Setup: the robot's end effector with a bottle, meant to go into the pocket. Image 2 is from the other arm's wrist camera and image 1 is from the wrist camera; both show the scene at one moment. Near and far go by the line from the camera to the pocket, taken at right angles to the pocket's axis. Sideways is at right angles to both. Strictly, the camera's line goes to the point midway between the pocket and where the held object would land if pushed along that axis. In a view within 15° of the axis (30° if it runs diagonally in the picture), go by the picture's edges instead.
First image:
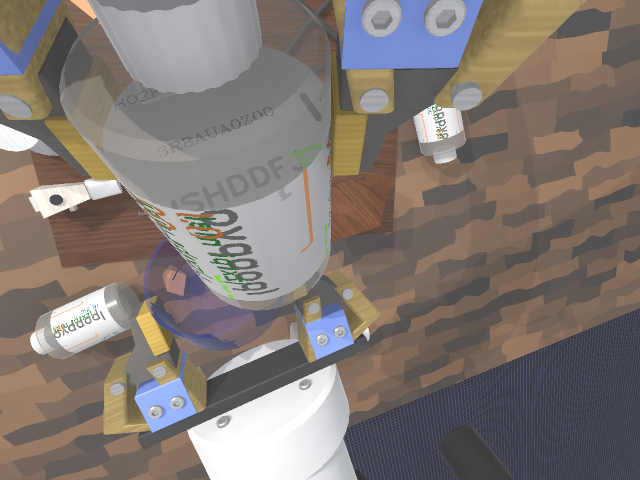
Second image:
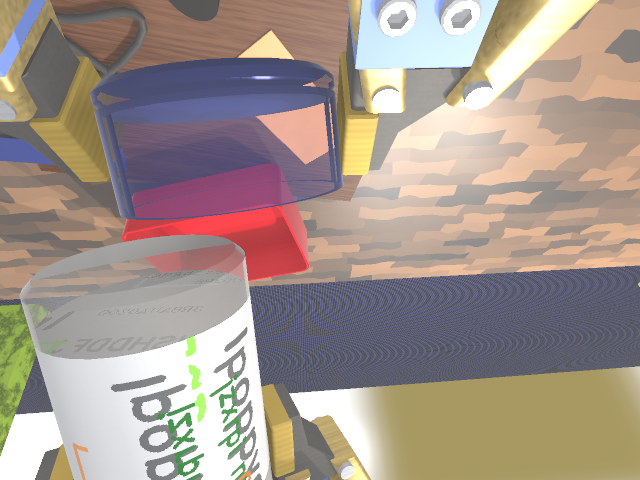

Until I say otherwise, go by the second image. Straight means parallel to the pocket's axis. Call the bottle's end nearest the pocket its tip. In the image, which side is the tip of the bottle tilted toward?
Right

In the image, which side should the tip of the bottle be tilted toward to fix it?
Left

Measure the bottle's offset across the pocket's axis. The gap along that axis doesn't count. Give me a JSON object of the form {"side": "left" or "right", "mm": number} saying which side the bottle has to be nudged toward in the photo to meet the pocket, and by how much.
{"side": "right", "mm": 22.6}

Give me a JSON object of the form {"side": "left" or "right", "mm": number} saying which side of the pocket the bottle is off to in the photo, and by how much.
{"side": "left", "mm": 22.6}

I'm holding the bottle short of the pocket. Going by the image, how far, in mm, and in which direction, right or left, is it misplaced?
22.6 mm, left
